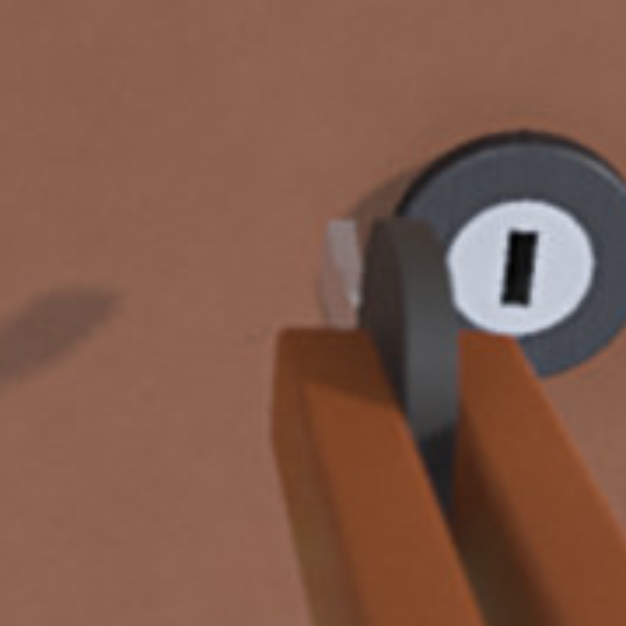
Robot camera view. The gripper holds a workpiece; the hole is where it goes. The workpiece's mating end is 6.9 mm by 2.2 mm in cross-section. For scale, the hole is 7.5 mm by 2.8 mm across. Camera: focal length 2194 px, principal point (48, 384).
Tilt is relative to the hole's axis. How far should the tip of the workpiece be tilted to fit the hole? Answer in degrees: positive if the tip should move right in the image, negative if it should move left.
+4°
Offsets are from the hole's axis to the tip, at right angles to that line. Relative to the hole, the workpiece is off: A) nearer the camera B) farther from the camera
A
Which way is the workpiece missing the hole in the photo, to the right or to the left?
It's missing it to the left.
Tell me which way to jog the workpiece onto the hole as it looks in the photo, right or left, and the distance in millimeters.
Right, 15 millimeters
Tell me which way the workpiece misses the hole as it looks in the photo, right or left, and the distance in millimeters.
Left, 15 millimeters
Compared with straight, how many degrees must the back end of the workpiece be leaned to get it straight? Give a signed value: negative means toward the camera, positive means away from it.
+5°
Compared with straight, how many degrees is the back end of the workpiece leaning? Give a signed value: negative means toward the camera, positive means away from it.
-5°
